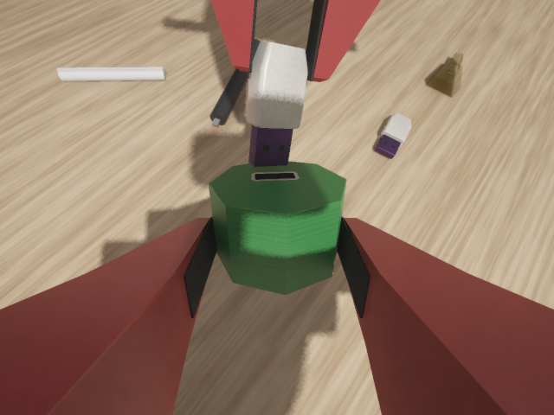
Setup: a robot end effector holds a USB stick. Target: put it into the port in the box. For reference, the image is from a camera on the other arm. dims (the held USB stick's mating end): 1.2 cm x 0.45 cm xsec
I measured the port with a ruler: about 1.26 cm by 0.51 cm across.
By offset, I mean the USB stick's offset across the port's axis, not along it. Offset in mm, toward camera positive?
-2 mm
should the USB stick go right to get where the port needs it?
yes
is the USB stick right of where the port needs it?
no
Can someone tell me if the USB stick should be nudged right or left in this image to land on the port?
It should be nudged right.
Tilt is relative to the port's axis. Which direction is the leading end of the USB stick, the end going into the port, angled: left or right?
left
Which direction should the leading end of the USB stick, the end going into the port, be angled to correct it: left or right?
right
